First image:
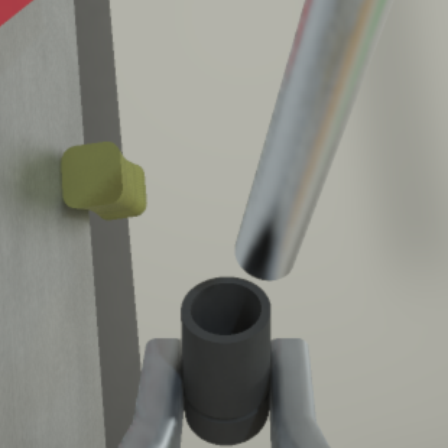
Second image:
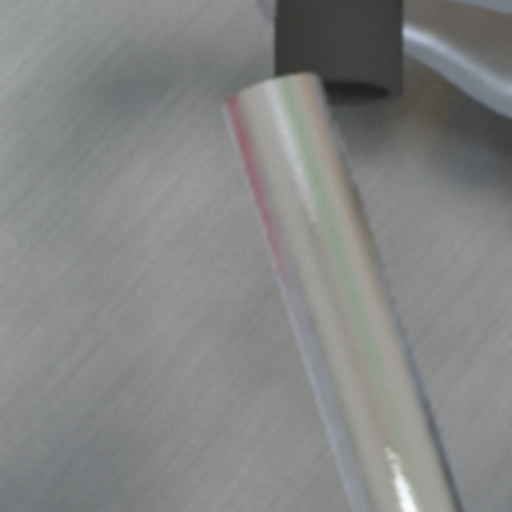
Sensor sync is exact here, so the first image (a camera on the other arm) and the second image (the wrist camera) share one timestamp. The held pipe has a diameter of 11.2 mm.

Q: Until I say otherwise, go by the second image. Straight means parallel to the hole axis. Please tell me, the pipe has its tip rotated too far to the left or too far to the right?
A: Too far to the left.
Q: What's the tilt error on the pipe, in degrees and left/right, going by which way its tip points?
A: 18.5° left
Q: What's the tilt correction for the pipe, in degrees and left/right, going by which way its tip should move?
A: 18.5° right
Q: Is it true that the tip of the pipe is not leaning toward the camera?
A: Yes
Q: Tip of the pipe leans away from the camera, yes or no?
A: Yes
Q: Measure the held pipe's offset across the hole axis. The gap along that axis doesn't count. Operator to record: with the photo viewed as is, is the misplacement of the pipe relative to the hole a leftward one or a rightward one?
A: Leftward
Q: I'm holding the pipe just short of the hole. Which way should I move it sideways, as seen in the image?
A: Right.
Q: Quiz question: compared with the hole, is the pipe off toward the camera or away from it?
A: Toward it
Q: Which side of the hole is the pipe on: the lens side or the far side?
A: the lens side
